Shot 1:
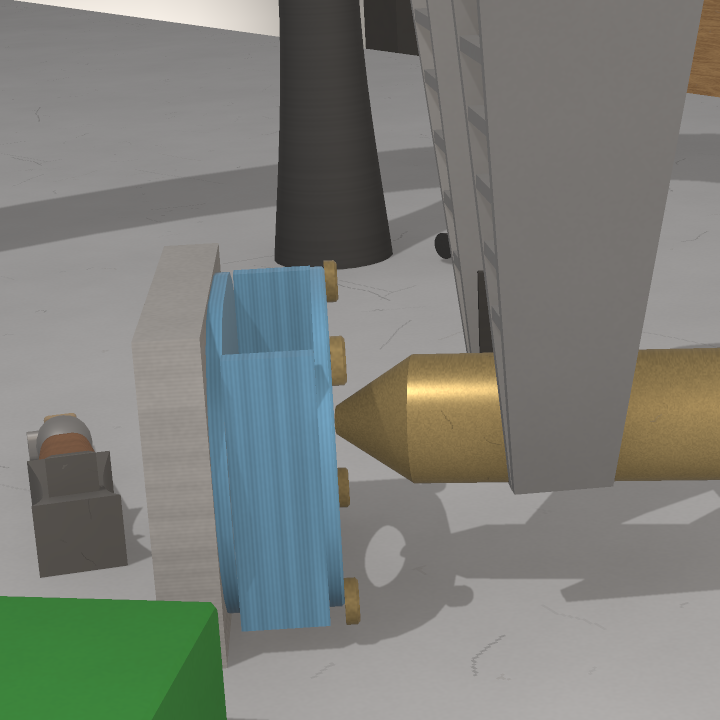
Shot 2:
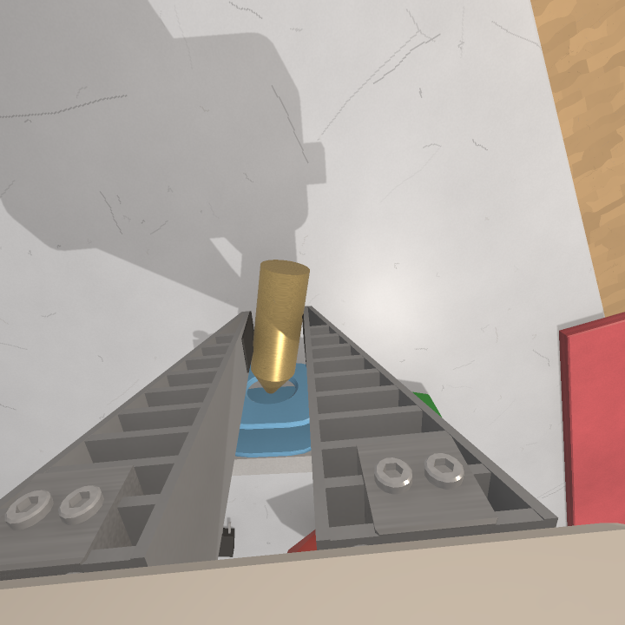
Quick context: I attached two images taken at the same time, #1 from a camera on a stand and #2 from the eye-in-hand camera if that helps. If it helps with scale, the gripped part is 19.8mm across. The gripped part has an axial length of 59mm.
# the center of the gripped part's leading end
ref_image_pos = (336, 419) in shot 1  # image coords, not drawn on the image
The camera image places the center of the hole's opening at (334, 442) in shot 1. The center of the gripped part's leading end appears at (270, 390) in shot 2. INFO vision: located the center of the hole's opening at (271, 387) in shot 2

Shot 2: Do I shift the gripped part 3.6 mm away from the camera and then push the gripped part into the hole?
Not yet. Tilt the gripped part's back end 9 degrees left, pivoting on its tip. Then make that move, and push it straight in.
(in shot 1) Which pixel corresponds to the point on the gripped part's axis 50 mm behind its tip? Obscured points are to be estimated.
(666, 414)
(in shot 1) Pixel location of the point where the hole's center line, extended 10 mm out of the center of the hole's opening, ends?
(399, 438)
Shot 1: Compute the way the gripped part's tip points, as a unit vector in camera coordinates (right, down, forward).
[-0.99, 0.02, 0.13]
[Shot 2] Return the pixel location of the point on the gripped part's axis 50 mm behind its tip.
(282, 288)
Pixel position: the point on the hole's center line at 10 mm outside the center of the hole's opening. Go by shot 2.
(269, 368)
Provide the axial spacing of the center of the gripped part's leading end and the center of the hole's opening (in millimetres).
0.5 mm
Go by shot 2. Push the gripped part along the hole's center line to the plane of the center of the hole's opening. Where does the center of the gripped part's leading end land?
(270, 391)
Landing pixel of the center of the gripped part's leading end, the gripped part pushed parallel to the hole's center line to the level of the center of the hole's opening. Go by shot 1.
(333, 420)
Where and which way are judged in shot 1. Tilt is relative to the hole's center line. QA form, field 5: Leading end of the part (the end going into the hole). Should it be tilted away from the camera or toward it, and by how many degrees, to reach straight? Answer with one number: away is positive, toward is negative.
-9°
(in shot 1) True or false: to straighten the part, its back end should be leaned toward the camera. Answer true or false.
false
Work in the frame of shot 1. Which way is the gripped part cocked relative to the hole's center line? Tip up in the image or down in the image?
up
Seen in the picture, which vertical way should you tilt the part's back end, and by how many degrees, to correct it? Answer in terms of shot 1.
Up, 3°
